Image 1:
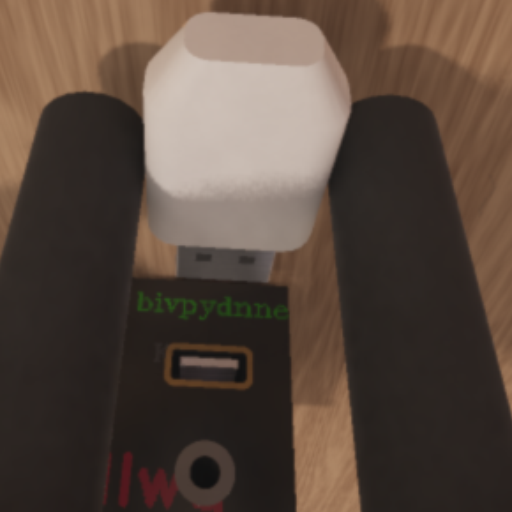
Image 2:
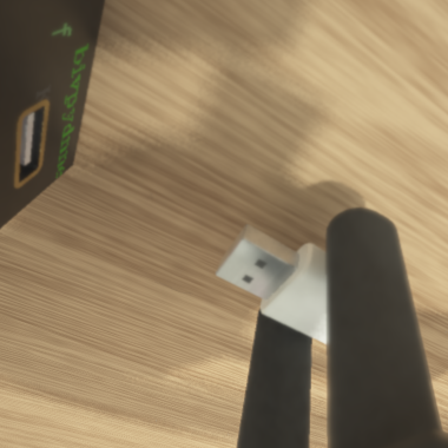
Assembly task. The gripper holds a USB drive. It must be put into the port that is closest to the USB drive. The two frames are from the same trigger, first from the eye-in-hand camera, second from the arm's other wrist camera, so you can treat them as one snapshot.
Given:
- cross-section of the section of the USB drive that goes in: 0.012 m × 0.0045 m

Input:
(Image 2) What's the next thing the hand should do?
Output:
It's lined up and straight, so slide it straight in.
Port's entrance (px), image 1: (208, 365)
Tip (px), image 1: (222, 264)
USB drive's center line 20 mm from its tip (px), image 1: (235, 175)
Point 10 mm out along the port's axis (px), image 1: (212, 342)
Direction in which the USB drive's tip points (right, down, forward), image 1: [-0.06, 0.62, 0.78]
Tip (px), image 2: (230, 249)
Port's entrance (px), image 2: (31, 145)
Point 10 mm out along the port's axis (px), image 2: (98, 181)
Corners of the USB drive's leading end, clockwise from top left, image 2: (247, 222), (241, 237), (214, 275), (220, 260)
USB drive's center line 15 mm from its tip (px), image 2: (295, 284)
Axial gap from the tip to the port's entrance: 34.2 mm
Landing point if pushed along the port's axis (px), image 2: (32, 144)
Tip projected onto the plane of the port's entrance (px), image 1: (209, 363)
